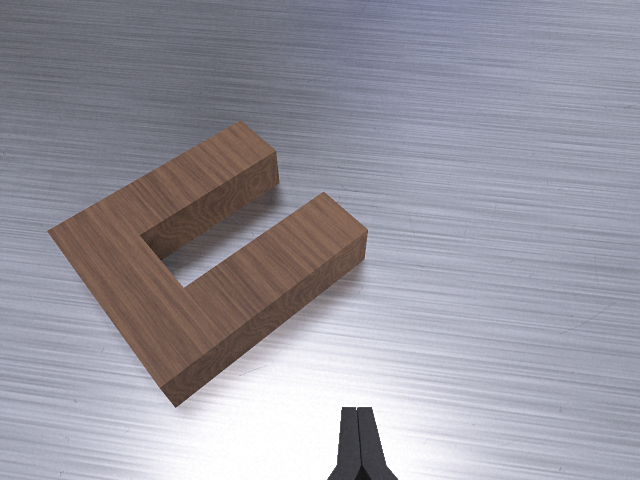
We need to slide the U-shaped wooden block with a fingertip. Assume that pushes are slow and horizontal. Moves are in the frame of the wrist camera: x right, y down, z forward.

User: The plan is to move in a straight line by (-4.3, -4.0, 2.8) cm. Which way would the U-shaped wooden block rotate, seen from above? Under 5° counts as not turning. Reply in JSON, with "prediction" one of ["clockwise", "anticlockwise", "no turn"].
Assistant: {"prediction": "no turn"}

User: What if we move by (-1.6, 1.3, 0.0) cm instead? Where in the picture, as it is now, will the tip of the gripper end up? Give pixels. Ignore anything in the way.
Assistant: (305, 465)

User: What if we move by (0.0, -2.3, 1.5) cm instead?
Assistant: (353, 343)

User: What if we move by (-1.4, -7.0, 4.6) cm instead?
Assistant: (314, 214)

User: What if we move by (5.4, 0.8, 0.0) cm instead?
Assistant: (527, 452)
